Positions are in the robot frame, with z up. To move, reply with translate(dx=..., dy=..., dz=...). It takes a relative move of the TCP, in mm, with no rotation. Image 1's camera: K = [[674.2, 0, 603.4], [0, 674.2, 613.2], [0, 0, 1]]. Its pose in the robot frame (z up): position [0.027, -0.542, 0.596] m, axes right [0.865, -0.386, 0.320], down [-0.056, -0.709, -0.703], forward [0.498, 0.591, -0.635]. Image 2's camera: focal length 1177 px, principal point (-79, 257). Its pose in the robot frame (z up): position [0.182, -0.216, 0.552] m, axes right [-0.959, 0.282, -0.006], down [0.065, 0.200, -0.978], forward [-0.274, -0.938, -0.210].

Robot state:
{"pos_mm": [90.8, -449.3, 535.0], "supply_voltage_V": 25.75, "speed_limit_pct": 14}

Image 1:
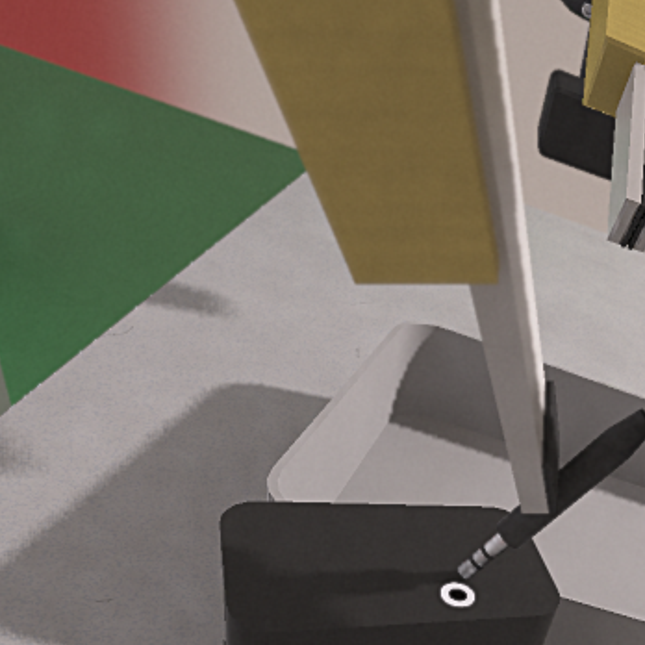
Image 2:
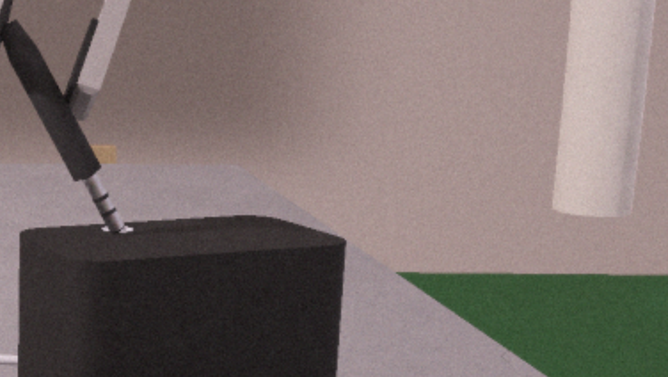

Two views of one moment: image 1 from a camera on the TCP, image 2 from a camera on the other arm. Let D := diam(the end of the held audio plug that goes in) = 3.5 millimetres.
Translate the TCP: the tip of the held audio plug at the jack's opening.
translate(dx=-2.4, dy=-5.4, dz=-0.7)

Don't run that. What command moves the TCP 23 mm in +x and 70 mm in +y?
translate(dx=23.0, dy=70.0, dz=0.0)

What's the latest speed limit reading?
14%
